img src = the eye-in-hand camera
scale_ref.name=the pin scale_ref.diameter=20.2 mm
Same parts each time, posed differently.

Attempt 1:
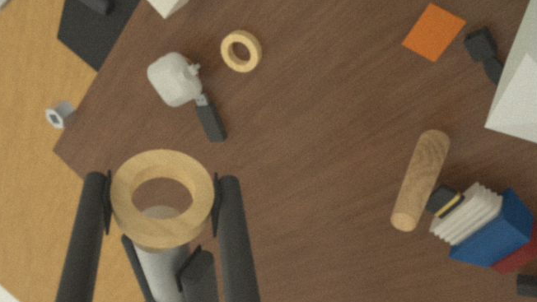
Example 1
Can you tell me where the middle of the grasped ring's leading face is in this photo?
(162, 203)

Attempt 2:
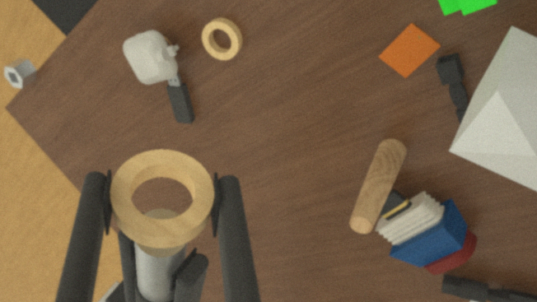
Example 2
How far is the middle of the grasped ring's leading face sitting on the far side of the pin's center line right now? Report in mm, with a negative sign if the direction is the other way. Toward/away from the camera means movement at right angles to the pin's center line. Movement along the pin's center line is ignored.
0
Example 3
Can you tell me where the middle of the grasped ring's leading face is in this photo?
(162, 203)
